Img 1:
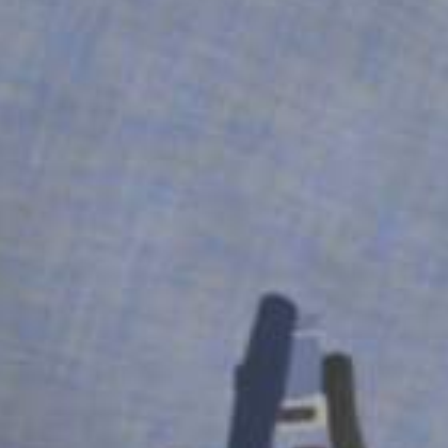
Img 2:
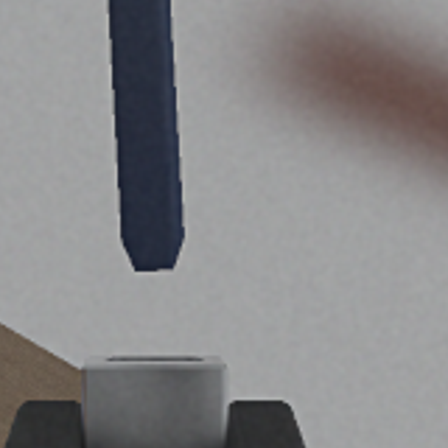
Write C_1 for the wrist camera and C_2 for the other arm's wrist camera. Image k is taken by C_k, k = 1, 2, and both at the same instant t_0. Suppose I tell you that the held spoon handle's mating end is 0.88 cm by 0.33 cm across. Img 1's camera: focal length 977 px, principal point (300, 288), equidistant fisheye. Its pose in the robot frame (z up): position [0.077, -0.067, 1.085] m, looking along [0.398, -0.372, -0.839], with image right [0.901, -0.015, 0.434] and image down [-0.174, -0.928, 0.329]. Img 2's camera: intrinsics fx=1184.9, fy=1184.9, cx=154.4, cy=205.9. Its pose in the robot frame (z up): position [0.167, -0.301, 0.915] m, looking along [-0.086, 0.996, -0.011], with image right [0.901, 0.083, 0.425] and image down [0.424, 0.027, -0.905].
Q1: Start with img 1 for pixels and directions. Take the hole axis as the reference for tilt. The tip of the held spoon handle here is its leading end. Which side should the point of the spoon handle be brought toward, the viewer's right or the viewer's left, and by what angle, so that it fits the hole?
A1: The viewer's left, 4°
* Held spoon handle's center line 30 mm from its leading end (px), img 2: (141, 43)
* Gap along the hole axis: 8 mm
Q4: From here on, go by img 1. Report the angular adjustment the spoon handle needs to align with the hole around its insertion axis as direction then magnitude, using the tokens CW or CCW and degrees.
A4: CCW 24
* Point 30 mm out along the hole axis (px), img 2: (154, 64)
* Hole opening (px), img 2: (154, 359)
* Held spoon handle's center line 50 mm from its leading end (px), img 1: (258, 399)
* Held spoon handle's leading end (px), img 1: (280, 299)
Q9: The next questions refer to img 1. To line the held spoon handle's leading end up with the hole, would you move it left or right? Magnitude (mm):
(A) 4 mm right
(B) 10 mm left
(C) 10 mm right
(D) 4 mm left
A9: A
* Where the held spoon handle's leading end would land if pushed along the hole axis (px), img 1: (280, 285)
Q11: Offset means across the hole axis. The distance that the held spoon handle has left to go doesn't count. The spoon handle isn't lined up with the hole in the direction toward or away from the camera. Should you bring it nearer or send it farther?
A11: Farther
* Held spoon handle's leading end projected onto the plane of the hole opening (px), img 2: (154, 332)
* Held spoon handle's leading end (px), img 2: (154, 270)
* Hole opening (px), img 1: (295, 414)
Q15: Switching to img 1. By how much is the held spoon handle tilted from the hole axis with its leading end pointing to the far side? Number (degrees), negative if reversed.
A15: 3
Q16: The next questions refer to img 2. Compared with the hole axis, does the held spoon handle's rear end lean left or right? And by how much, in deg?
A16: Left, 3°
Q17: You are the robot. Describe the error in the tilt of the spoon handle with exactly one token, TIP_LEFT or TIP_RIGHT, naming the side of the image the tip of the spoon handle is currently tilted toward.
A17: TIP_RIGHT
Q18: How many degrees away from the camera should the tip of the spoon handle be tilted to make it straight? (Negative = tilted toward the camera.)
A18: 3°
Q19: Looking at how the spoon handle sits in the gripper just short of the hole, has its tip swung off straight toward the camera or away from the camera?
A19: Its tip has swung 3° toward the camera.
